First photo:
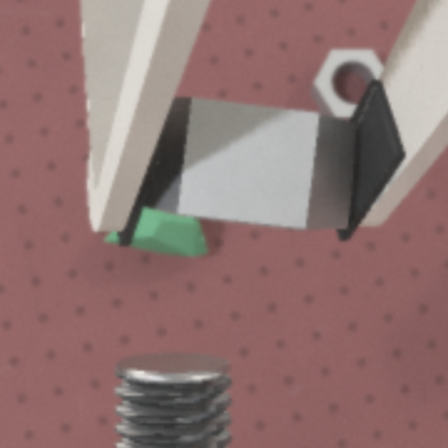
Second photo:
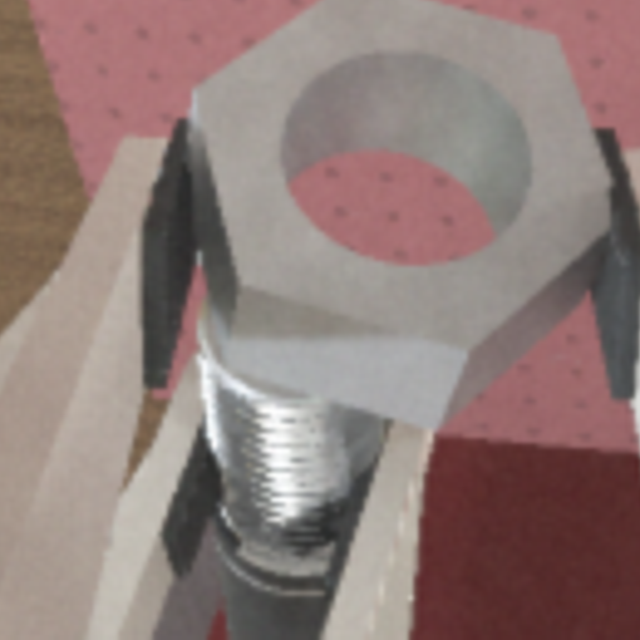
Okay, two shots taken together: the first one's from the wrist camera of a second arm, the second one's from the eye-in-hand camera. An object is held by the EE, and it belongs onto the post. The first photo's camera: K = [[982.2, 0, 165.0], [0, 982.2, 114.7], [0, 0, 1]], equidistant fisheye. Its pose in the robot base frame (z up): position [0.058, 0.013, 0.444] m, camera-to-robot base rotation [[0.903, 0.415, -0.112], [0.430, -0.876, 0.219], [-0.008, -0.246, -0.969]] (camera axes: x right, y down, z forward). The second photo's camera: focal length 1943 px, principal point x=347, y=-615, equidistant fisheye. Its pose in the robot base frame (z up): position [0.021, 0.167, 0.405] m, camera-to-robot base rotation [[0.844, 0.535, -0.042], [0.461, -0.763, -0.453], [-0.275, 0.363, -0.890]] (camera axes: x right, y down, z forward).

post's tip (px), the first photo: x=173, y=362
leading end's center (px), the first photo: x=233, y=215
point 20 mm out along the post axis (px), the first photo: x=173, y=241
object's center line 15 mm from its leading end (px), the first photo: x=245, y=122
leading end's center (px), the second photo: x=381, y=248
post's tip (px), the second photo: x=293, y=320
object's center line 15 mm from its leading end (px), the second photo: x=403, y=166
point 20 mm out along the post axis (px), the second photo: x=289, y=218
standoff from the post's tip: 24 mm
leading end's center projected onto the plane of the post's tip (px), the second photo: x=377, y=372
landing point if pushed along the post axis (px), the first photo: x=233, y=365
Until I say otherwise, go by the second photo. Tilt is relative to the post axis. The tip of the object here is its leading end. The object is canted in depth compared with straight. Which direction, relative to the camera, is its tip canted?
Away from the camera
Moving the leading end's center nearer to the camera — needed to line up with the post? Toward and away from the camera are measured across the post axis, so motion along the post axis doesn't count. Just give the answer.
no
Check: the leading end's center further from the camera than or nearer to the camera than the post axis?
nearer
